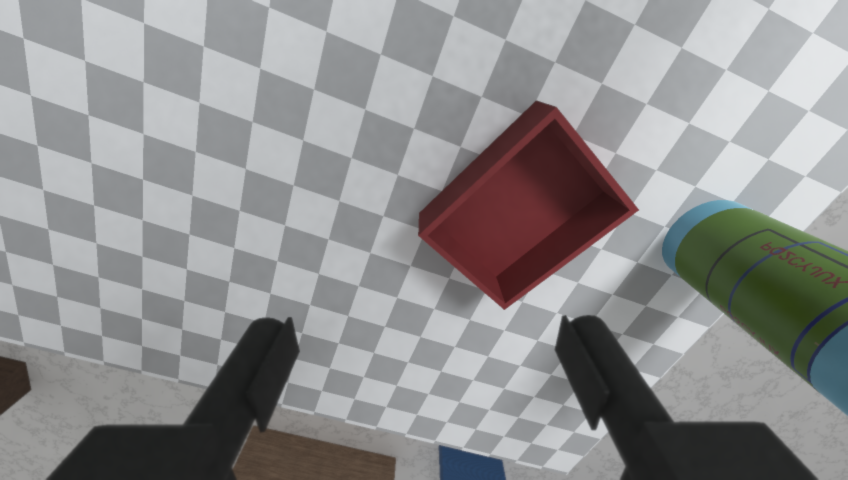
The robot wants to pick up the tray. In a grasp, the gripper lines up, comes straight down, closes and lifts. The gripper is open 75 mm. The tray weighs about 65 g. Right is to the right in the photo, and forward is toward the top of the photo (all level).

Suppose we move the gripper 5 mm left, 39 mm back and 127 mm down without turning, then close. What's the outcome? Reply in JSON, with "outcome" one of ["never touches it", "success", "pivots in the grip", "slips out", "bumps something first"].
{"outcome": "success"}
